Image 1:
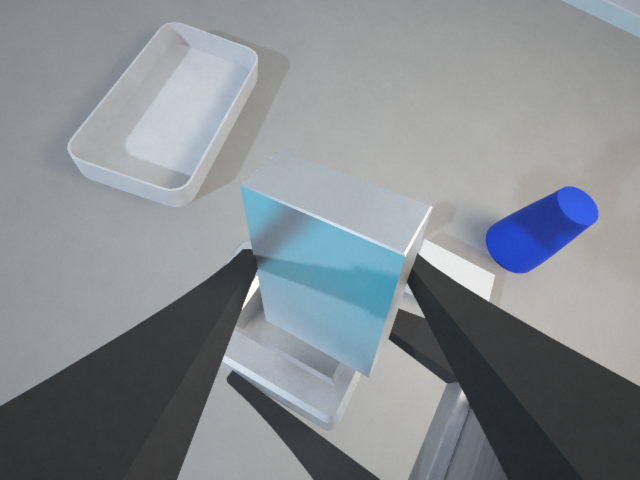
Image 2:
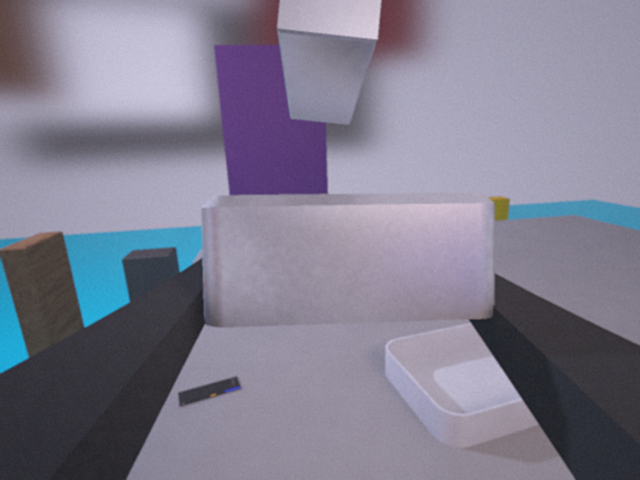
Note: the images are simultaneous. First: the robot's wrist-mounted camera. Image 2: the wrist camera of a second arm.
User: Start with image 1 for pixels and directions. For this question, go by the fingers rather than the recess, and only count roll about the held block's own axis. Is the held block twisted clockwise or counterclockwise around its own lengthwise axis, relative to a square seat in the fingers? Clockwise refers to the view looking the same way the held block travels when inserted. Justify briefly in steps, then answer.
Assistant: Across its leading end, its midline runs from [278, 303] to [378, 357]
Square in the fingers, that would run from [268, 328] to [383, 329]
So it's rolled about 30° clockwise
Answer: Clockwise
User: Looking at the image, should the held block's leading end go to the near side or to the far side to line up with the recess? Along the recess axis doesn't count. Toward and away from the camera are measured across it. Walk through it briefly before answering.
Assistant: Image 1: leading end at [326, 329], recess at [294, 323]
Image 2: leading end at [322, 90], recess at [333, 204]
Let g be the gap along the axis, d the offset away from image 1's camera, and s the offset to the right in image 1
s ≈ 10.1 mm
In image 1 it looks -3.0 mm out along the axis: 0.36 g + 0.93 d - 0.1 s = -3.0
In image 2 it looks 20.2 mm out along the axis: 1.0 g - 0.04 d + 0.05 s = 20.2
Solving: g = 19.3 mm, d = -9.6 mm
Answer: Far side
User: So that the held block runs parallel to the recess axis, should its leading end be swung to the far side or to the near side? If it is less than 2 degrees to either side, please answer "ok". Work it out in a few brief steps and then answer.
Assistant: If it were straight, the held block would be seen about 20° from end-on
It's seen about 28° from end-on
Its rear end leans 28 - 20 = 8° to the far side, so its leading end points to the near side
Answer: Far side
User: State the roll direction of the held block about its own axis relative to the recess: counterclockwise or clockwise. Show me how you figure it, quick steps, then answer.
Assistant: Across its leading end, its midline runs from [278, 303] to [378, 357]
Matched to the recess, that would run from [277, 305] to [379, 355]
So it's rolled about 2° clockwise
Answer: Clockwise
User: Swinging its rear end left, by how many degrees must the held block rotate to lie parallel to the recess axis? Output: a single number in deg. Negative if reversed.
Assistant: +1
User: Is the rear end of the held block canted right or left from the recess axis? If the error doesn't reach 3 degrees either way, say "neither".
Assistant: neither
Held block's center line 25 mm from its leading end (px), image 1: [329, 279]
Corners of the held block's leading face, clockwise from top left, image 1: [290, 288], [388, 338], [368, 378], [266, 320]
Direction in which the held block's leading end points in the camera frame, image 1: [-0.01, 0.66, 0.75]
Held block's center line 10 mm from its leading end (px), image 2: [328, 34]
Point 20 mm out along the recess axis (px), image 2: [331, 111]
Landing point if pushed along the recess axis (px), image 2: [324, 200]
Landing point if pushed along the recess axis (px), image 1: [325, 349]
